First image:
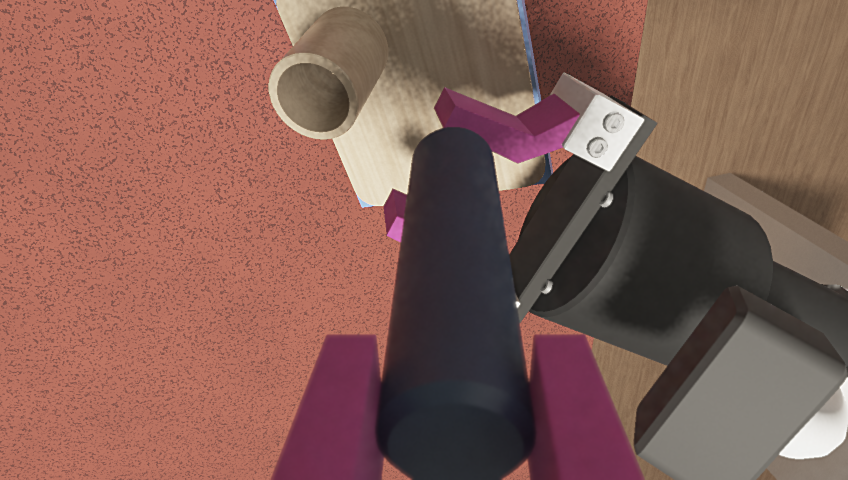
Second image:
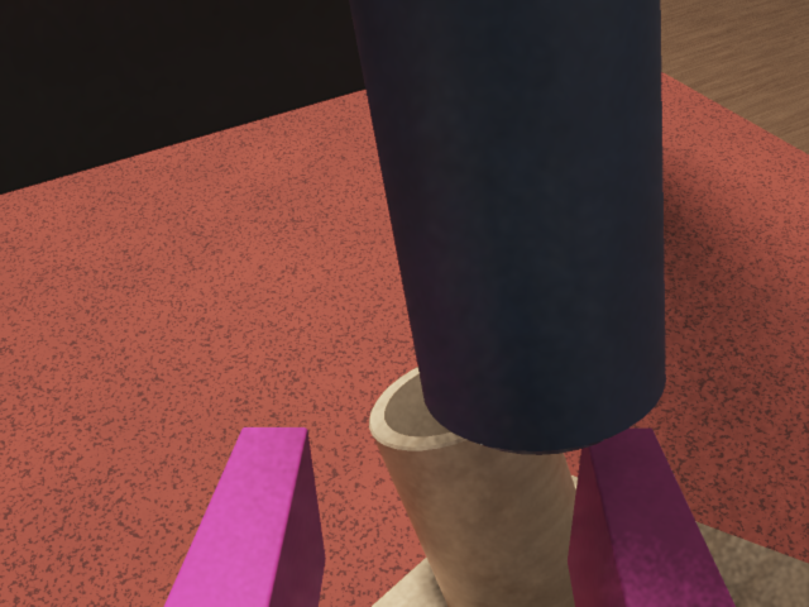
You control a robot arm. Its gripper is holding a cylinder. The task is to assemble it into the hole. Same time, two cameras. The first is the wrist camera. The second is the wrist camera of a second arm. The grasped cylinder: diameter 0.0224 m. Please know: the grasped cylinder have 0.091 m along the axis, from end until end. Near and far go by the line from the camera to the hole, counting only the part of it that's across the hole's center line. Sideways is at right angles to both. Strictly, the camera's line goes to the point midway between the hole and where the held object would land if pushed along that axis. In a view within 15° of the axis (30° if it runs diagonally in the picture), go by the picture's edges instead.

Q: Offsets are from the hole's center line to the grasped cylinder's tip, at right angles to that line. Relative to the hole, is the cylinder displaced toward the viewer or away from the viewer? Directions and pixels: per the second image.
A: Toward the viewer
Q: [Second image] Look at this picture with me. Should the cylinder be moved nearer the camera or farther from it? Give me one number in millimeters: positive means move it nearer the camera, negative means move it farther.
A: -45 mm
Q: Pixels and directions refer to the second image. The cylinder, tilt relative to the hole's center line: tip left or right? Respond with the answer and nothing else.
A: Left
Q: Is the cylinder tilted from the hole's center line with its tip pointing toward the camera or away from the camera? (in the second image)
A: Away
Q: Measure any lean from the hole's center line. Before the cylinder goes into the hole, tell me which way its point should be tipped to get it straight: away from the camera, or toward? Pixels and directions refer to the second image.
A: Toward
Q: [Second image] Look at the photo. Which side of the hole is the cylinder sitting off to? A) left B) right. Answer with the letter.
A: B
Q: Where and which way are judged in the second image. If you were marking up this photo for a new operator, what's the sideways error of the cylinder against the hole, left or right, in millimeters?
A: Right, 10 mm
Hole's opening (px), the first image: [313, 99]
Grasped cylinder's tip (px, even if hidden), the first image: [452, 163]
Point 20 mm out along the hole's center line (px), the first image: [289, 131]
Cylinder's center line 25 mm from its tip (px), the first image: [453, 208]
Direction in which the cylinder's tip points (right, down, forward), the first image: [0.04, -0.54, 0.84]
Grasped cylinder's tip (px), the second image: [541, 392]
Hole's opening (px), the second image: [450, 393]
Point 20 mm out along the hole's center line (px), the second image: [408, 285]
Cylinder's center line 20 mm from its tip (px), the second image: [521, 194]
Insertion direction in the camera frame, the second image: [0.34, 0.87, 0.36]
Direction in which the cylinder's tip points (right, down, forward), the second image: [0.17, 0.88, 0.44]
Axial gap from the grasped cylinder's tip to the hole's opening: 21 mm
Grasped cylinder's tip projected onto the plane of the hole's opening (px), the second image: [597, 560]
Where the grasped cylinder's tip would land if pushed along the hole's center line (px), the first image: [462, 124]
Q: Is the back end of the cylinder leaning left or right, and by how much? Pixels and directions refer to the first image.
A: Right, 4°
